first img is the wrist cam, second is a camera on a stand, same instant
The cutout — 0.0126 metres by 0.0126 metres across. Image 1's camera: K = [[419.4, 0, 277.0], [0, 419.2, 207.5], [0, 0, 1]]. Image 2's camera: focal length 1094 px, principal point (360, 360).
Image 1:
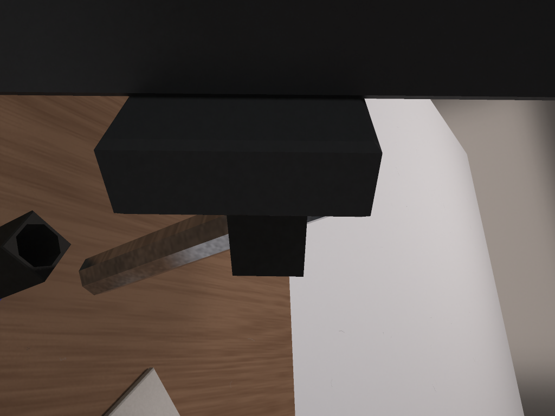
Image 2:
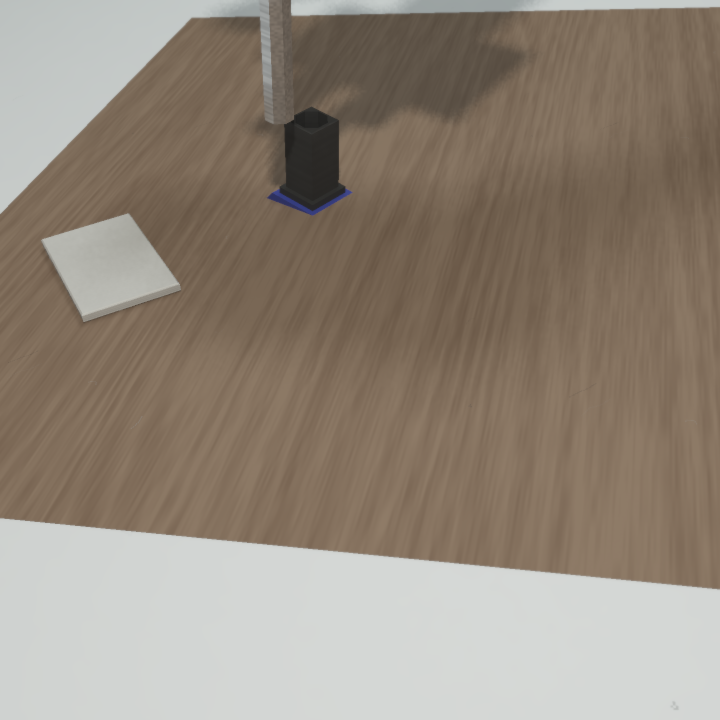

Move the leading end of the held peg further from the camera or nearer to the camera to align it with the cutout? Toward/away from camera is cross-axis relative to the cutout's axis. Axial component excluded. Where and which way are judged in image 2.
further

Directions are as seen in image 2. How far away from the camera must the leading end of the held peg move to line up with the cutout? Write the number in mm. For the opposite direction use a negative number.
10.6
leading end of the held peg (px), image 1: (96, 275)
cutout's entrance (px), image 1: (39, 245)
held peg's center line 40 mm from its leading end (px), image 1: (201, 237)
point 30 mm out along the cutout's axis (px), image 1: (112, 212)
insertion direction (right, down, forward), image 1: [-0.86, 0.32, 0.41]
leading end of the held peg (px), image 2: (279, 116)
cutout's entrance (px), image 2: (311, 119)
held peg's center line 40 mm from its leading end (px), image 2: (275, 15)
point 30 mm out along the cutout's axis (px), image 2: (310, 47)
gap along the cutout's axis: 7.4 mm
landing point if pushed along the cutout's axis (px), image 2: (279, 134)
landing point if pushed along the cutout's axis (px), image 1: (79, 281)

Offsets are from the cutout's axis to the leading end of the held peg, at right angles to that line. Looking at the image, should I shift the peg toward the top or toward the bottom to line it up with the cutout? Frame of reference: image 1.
Shift it toward the top of the image.

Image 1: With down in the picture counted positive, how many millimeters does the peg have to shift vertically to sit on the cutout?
-14.6 mm
